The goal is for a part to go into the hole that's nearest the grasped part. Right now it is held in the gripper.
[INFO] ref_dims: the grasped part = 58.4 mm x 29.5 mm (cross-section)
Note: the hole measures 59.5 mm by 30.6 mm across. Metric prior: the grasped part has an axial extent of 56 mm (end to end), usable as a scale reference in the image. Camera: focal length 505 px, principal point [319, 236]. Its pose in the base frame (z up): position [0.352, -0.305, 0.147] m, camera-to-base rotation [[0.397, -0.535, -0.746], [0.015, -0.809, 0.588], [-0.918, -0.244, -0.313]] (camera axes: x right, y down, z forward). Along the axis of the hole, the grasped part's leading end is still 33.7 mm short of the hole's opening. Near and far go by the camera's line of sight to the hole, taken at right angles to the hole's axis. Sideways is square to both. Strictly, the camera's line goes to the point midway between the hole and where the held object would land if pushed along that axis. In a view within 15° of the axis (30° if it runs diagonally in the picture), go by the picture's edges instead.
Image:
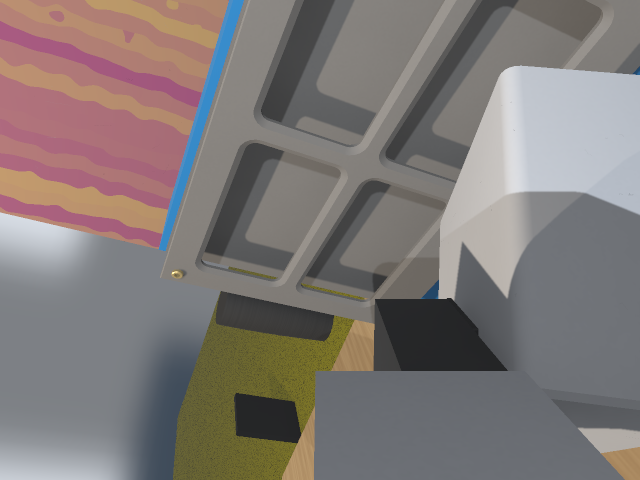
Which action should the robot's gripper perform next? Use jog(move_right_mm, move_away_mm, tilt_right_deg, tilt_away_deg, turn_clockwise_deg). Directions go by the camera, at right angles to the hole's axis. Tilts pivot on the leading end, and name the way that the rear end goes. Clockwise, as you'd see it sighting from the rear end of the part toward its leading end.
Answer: jog(-2.2, 1.5, 17, -8, 24)

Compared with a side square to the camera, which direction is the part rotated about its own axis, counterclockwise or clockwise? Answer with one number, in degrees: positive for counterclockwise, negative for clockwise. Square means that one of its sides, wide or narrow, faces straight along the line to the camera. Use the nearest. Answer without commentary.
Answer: -21.4

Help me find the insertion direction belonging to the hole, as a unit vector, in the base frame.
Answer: [-0.14, 0.99, 0.00]

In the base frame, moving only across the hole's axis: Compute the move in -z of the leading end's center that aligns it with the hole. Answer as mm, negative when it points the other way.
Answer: 0

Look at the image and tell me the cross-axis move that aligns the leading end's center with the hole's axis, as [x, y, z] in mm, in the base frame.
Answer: [-2.6, -0.4, -0.1]
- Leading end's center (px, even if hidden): [531, 167]
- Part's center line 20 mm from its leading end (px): [537, 248]
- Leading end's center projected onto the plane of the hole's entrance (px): [489, 87]
